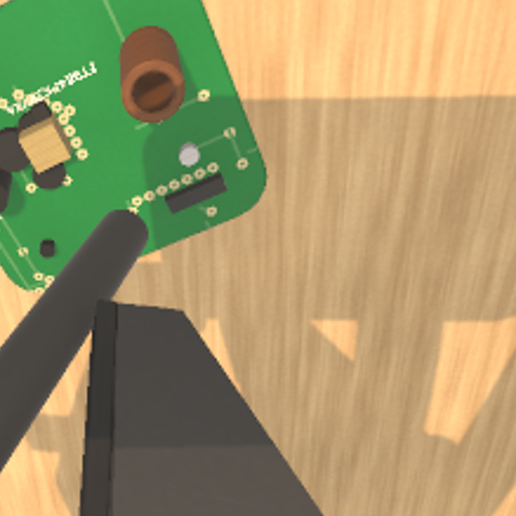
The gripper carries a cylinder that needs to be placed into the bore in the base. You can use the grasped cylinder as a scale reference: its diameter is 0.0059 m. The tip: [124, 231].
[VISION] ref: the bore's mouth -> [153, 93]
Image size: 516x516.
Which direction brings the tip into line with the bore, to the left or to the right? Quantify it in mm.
5.1 mm right
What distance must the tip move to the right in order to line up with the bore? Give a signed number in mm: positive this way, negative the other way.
+5.1
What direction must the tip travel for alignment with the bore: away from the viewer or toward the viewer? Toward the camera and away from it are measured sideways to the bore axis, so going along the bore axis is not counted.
Toward
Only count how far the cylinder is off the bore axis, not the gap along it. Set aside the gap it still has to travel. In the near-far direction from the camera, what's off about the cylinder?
It's too far from the camera.
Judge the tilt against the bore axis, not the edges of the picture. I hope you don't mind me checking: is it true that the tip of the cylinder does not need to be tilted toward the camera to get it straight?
No
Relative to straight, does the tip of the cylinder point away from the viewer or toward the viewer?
away
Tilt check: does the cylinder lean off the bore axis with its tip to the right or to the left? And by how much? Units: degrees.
17° right
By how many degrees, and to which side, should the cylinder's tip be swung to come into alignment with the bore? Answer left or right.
17 degrees, left
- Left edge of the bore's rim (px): [132, 96]
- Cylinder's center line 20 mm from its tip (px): [66, 313]
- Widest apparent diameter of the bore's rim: 43 px
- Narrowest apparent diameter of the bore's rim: 40 px
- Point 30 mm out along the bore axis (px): [166, 190]
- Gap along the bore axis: 35.8 mm
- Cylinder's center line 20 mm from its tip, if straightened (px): [129, 339]
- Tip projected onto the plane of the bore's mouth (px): [119, 108]
